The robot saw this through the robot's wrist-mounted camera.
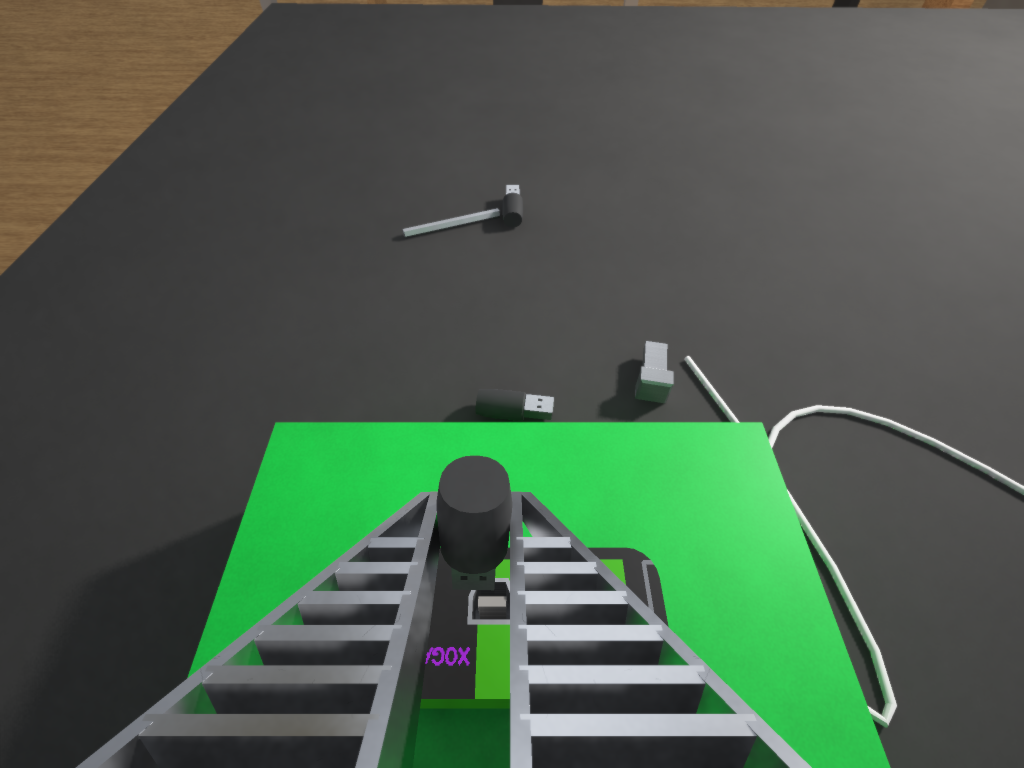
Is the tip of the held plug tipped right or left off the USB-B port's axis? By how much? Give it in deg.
Left, 4°
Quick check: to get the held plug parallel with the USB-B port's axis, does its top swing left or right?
Left
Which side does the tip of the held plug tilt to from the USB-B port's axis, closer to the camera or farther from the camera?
Closer
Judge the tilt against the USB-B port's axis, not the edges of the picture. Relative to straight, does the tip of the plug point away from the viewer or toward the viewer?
toward
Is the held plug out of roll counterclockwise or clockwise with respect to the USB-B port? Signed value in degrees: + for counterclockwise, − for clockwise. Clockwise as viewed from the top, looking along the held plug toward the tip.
0
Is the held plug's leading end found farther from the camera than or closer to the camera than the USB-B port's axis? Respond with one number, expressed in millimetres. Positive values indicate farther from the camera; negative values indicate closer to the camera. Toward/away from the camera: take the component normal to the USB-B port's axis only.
1.0
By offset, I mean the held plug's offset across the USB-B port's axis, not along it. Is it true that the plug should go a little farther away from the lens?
No
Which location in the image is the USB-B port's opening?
(492,600)
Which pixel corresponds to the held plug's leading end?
(474,571)
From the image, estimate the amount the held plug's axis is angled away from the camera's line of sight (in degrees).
24°
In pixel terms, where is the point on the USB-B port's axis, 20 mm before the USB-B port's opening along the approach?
(489,572)
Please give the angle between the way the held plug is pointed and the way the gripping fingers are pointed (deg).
73°
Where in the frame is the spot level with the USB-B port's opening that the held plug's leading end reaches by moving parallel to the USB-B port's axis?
(478,598)
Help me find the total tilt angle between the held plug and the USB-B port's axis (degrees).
7°
